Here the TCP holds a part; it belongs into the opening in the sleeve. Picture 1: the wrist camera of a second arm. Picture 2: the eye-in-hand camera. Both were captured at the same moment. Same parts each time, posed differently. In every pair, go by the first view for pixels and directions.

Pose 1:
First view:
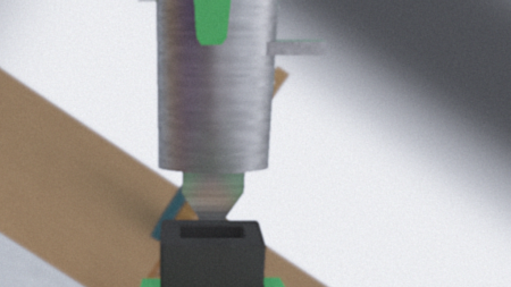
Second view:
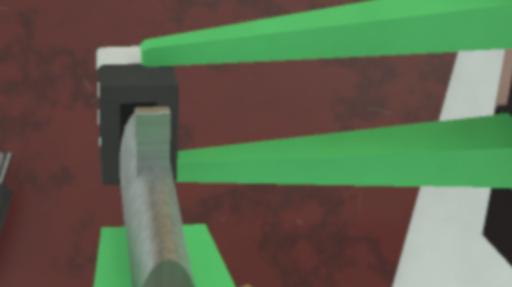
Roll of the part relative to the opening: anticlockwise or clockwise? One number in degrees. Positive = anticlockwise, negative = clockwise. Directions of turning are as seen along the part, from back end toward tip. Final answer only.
0.0

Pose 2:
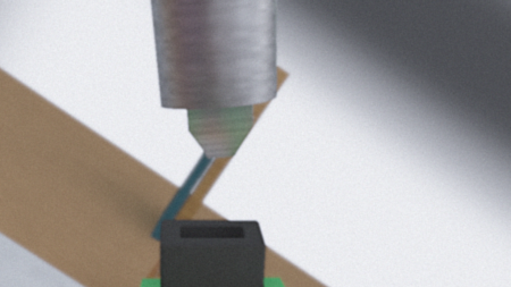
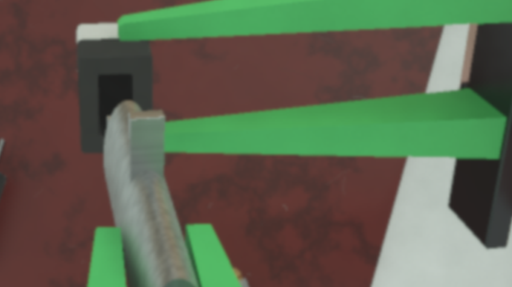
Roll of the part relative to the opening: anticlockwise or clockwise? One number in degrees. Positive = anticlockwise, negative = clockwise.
0.0

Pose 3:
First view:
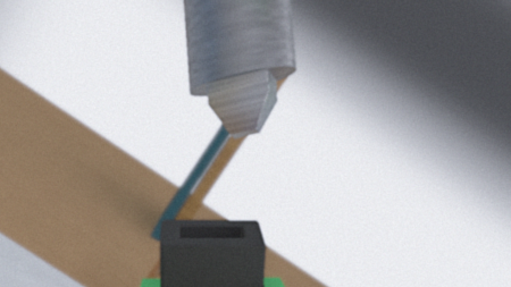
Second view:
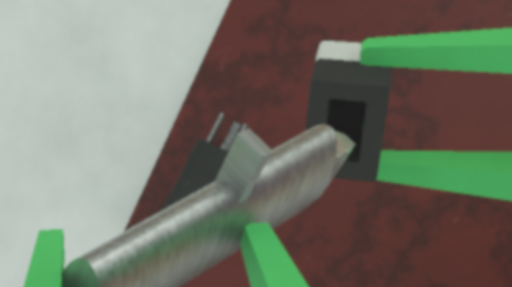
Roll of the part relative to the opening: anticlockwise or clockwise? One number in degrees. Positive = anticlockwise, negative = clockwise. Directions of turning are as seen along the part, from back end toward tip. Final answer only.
-23.7

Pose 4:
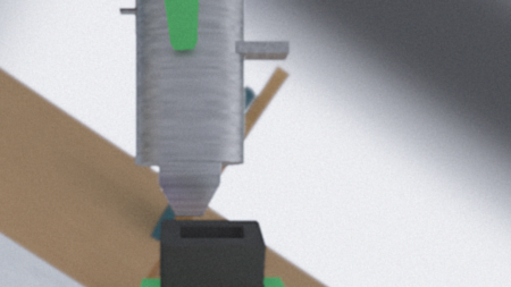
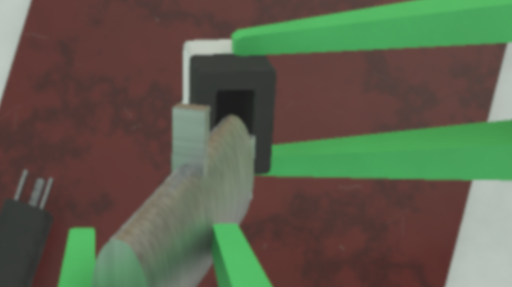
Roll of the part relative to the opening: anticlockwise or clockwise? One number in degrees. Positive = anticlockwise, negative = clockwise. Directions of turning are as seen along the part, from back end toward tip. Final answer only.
0.0
